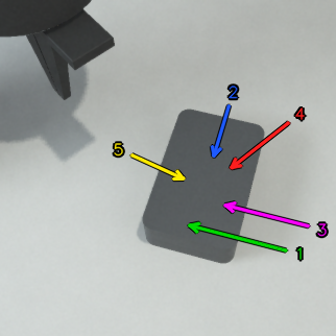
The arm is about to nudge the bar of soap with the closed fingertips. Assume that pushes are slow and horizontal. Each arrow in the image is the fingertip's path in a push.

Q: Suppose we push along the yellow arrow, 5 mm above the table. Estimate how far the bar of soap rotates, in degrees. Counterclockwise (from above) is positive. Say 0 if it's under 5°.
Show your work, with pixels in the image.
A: The push goes from (132, 155) to (183, 178).
In the image, it goes mostly right.
The center of mass is at (205, 183). Projected to the push's height, it's at (205, 189).
The push's line passes through the center of mass.
Pushing right, through the center of mass, slides it with almost no turn.
Answer: 0
